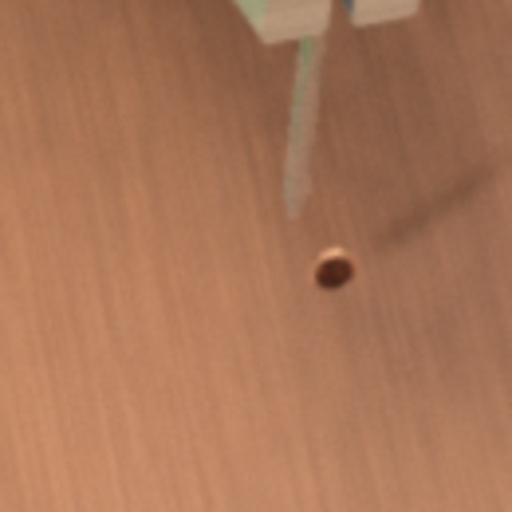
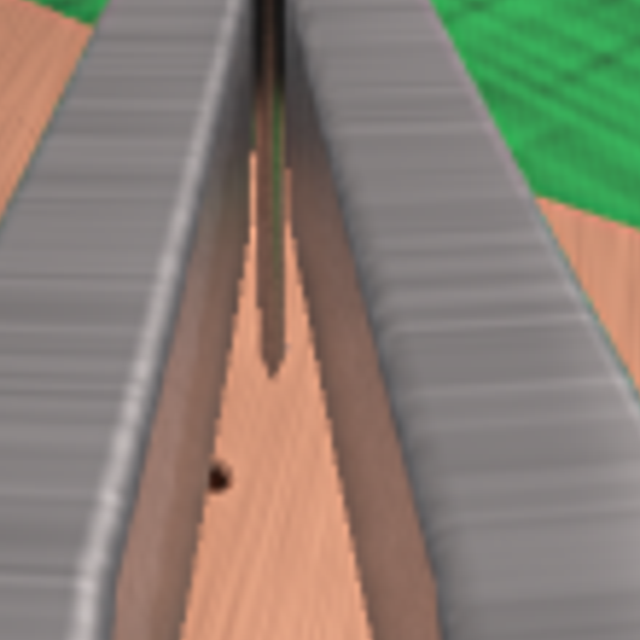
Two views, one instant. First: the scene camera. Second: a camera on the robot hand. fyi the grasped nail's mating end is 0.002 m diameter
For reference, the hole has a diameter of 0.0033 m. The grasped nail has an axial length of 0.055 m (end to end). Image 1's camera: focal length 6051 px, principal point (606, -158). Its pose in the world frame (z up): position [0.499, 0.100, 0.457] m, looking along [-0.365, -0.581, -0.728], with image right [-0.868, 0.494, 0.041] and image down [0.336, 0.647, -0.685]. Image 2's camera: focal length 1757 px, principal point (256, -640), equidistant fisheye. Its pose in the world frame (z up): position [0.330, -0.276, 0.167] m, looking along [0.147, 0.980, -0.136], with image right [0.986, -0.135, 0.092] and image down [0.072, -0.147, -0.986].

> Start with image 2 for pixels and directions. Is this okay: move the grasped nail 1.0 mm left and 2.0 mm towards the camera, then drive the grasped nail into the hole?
No. Tilt the grasped nail's back end 19.0° right and 8.1° away from the camera, pivoting on its tip. Then make that move, and slide it straight in.
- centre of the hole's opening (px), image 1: (332, 269)
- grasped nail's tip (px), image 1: (292, 221)
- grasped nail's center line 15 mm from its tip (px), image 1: (307, 86)
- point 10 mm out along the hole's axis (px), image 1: (302, 198)
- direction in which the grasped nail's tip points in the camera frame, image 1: [-0.11, 0.75, 0.65]
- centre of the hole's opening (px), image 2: (207, 473)
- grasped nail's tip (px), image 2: (272, 380)
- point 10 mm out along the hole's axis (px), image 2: (253, 387)
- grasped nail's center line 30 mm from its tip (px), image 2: (268, 54)
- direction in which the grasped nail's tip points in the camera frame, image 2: [0.01, 0.98, 0.20]
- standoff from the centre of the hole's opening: 9.8 mm
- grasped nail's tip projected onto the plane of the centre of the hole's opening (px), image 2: (227, 463)
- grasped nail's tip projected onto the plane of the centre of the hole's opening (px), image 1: (321, 290)
